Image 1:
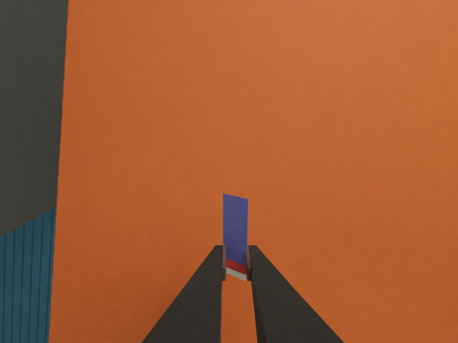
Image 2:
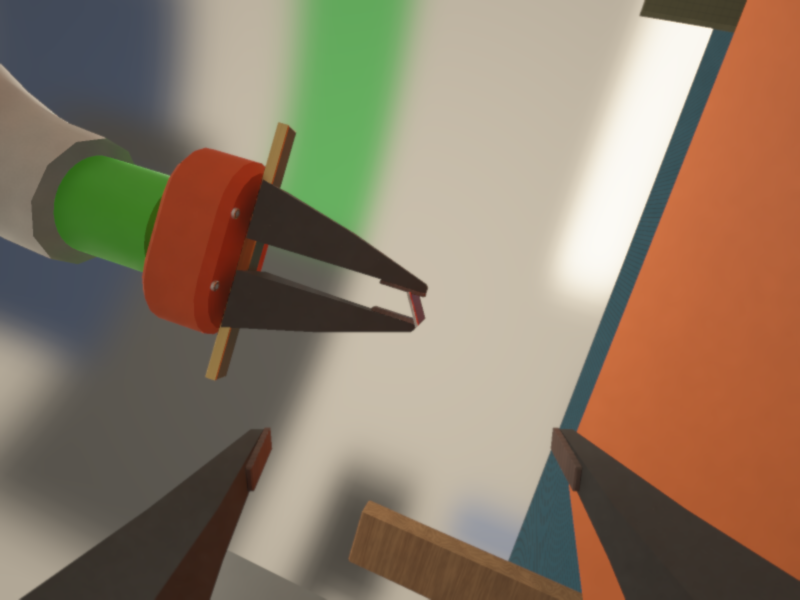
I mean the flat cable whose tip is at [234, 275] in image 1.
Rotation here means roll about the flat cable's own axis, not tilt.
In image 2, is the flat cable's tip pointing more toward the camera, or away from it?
Toward

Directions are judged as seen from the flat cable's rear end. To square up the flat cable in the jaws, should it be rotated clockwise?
No
